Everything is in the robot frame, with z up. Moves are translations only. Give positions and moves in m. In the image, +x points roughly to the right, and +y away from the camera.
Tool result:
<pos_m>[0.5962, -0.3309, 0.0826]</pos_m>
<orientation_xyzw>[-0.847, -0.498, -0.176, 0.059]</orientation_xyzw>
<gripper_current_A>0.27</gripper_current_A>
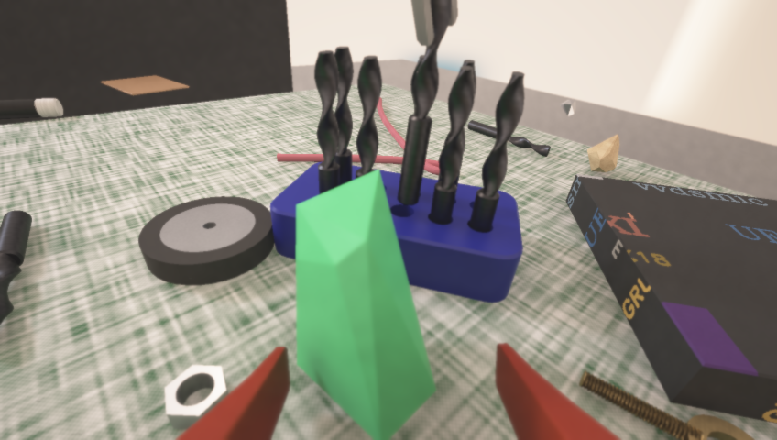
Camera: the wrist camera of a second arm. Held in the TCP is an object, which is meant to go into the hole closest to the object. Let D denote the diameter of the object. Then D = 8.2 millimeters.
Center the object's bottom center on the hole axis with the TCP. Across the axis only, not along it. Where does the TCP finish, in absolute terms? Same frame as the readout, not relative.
[0.5944, -0.3297, 0.0826]
